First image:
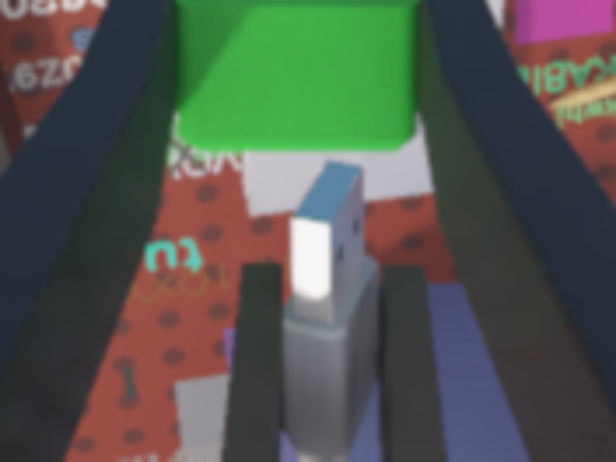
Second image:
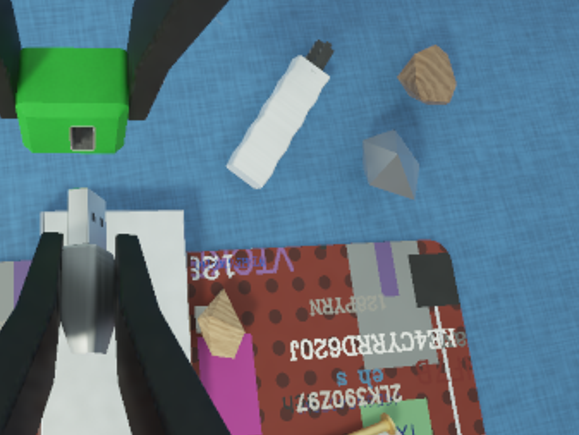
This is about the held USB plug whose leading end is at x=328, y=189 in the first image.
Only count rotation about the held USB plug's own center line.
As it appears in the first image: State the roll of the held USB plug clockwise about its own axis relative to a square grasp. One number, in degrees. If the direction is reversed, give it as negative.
21
